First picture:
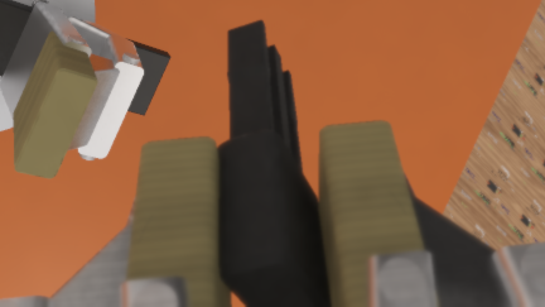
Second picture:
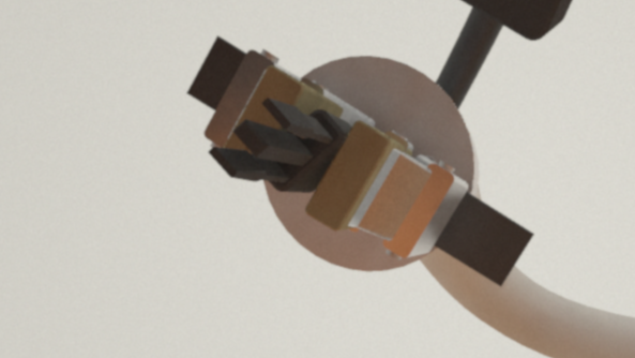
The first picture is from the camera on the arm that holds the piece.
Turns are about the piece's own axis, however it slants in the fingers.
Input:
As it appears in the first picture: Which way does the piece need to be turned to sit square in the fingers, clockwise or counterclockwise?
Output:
clockwise

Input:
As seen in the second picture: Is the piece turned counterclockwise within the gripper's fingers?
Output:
no
